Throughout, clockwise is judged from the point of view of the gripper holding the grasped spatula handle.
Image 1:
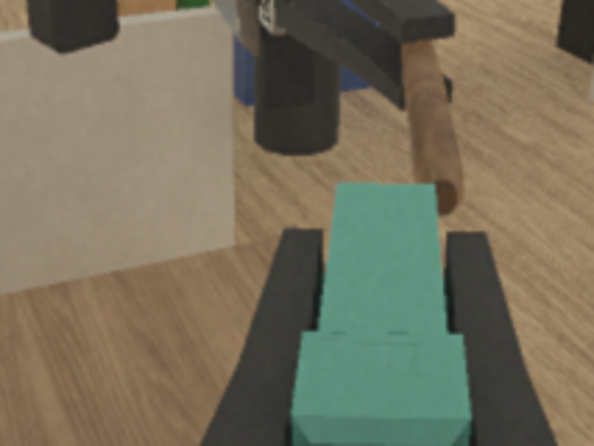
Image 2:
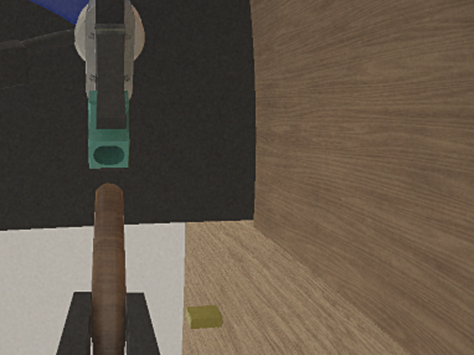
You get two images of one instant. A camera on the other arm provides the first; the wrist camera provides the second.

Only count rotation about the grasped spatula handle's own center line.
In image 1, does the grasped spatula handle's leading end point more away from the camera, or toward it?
toward
